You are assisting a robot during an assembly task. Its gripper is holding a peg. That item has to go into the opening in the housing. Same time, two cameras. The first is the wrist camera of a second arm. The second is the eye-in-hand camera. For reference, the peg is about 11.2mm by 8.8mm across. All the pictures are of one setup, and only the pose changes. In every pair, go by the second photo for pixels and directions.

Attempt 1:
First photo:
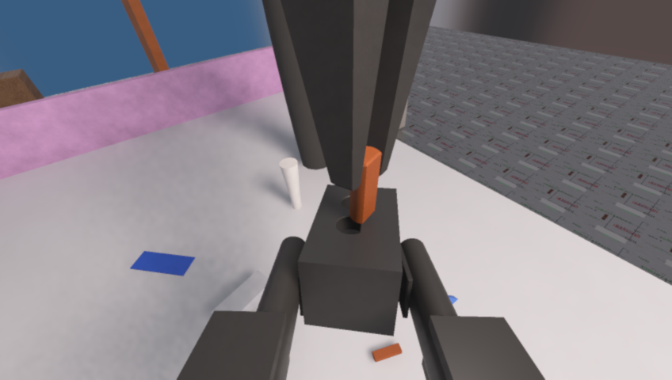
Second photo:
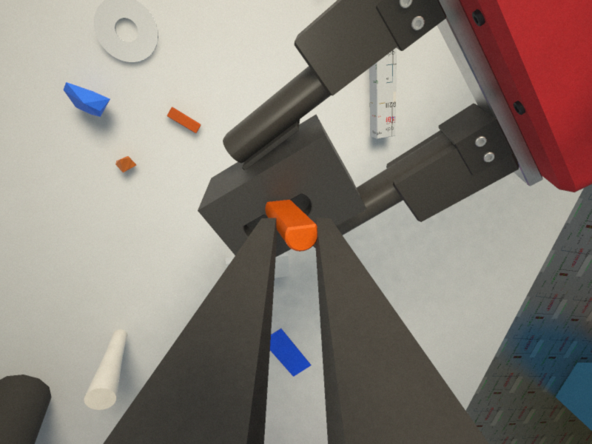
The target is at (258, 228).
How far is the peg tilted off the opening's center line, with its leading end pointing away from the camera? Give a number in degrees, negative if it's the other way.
11.5
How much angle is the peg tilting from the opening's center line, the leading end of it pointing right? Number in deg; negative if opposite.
-12.5
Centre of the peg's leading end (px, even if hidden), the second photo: (278, 208)
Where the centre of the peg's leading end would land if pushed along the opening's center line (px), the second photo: (278, 206)
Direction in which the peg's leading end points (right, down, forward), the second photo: [-0.28, -0.30, 0.91]
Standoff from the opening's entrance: 0.17 cm

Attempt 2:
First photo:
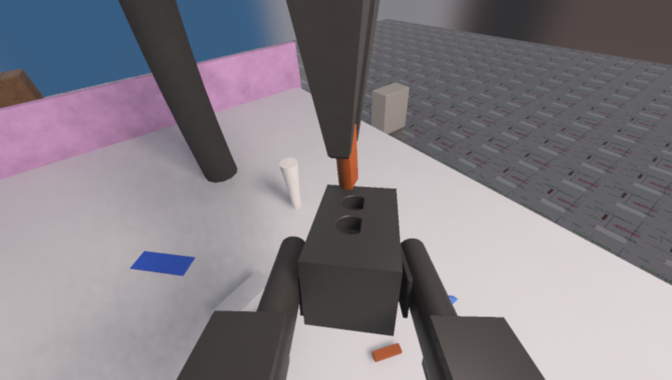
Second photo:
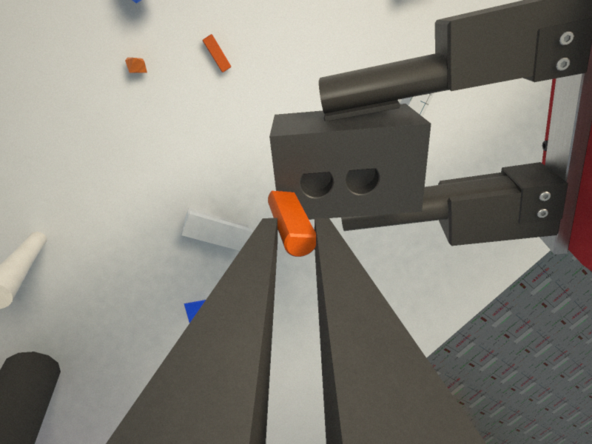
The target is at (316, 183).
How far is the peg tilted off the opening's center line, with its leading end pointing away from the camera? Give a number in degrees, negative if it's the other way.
-1.4
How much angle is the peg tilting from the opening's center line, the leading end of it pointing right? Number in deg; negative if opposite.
-13.5
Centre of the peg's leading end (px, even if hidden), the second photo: (281, 198)
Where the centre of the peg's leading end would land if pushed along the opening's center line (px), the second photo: (281, 195)
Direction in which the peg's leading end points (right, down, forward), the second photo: [-0.23, -0.50, 0.83]
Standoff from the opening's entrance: 0.24 cm

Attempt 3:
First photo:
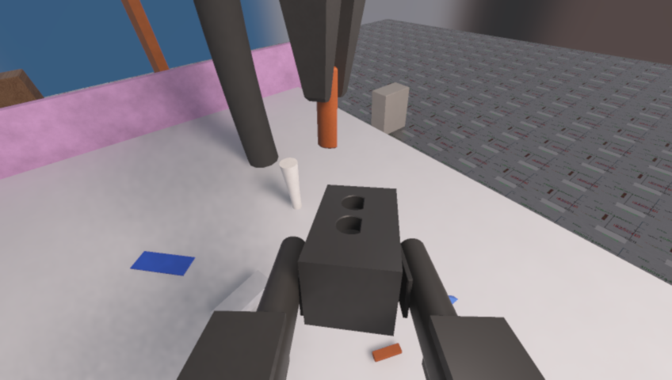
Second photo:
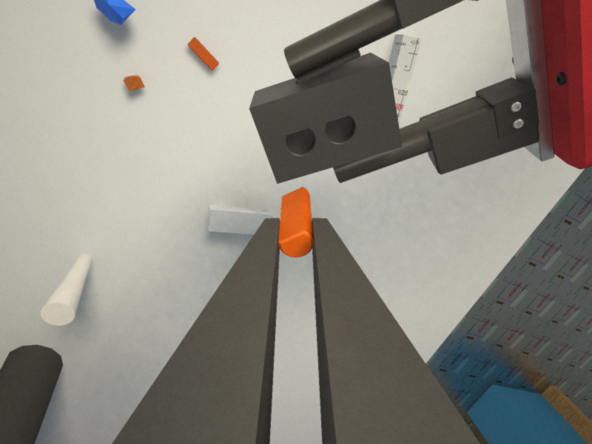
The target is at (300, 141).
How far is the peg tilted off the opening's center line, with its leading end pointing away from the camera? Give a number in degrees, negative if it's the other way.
0.2
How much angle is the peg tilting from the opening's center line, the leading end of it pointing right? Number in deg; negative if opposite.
1.7
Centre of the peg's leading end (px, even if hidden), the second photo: (296, 197)
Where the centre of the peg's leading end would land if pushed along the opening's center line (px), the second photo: (294, 171)
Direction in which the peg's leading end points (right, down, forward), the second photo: [0.00, -0.52, 0.85]
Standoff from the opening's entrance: 2.56 cm

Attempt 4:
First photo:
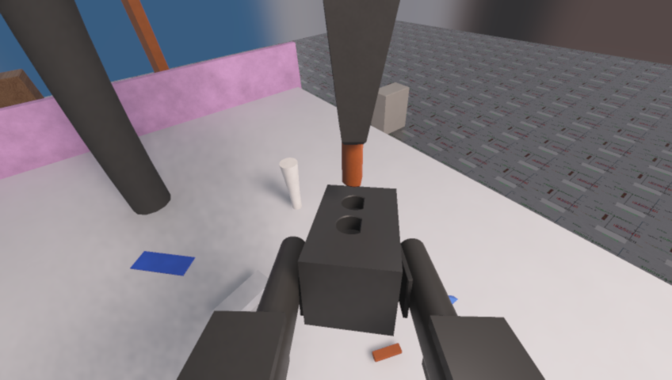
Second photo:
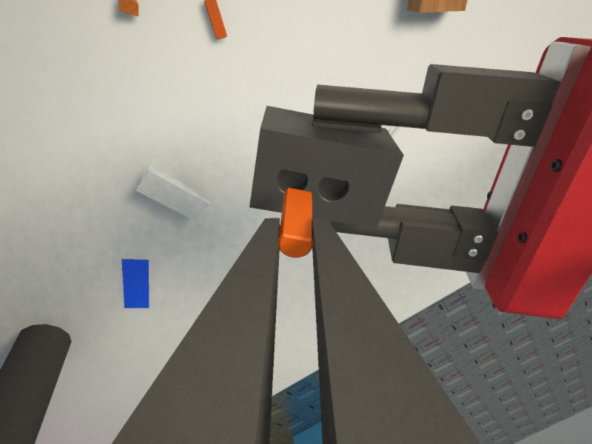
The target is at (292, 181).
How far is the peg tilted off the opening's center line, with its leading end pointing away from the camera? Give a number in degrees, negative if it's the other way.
-0.4
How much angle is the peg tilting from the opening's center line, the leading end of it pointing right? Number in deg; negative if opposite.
1.5
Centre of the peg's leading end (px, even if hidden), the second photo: (297, 196)
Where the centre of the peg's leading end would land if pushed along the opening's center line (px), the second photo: (297, 182)
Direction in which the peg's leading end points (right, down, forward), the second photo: [0.03, -0.54, 0.84]
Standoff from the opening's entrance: 1.21 cm

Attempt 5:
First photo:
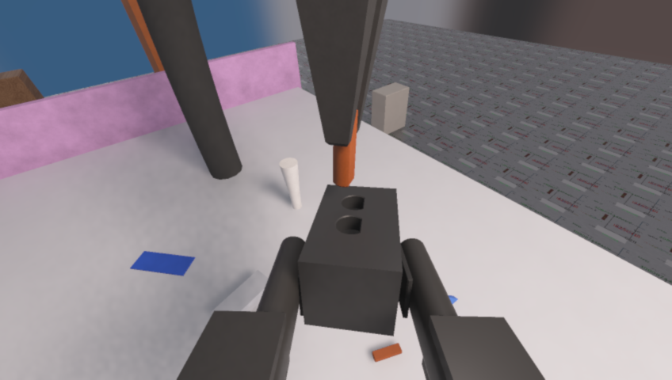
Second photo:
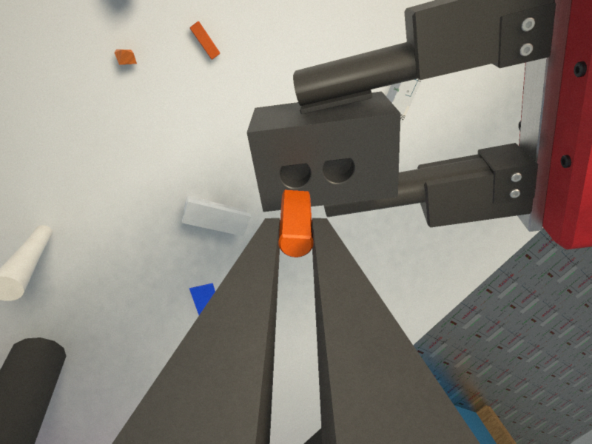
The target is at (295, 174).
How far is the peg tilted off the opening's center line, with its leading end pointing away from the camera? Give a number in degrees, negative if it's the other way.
1.7
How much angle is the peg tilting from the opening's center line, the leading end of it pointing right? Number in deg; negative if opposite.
0.3
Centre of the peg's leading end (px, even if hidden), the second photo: (296, 197)
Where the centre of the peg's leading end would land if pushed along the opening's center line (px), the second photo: (295, 185)
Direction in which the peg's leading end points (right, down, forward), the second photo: [0.00, -0.52, 0.85]
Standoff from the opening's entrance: 1.03 cm

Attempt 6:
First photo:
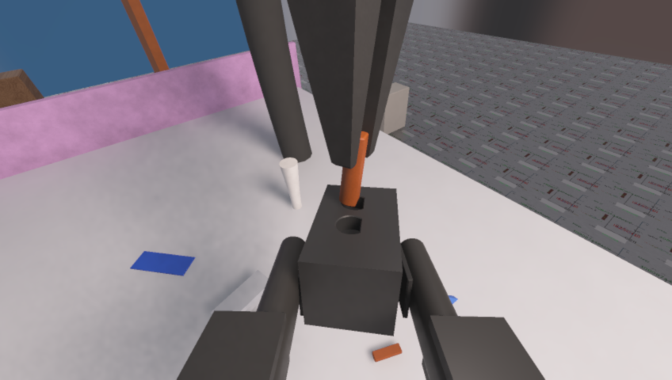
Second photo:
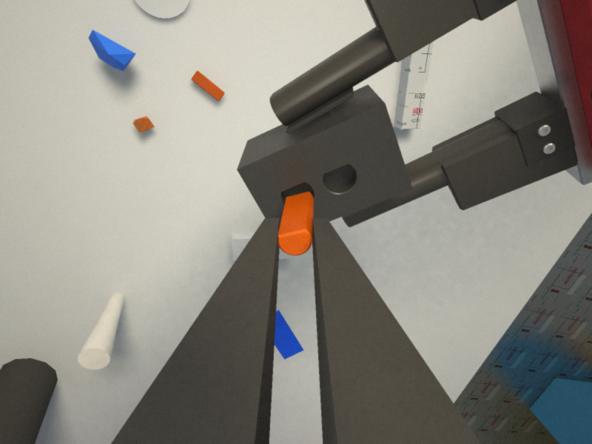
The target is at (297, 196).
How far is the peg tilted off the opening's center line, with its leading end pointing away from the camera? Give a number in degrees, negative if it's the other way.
4.7
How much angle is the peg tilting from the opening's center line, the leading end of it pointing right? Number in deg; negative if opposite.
3.5
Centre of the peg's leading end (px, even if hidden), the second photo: (299, 200)
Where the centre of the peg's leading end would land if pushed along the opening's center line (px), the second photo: (299, 200)
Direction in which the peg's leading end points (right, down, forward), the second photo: [0.06, -0.45, 0.89]
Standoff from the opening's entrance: 0.05 cm
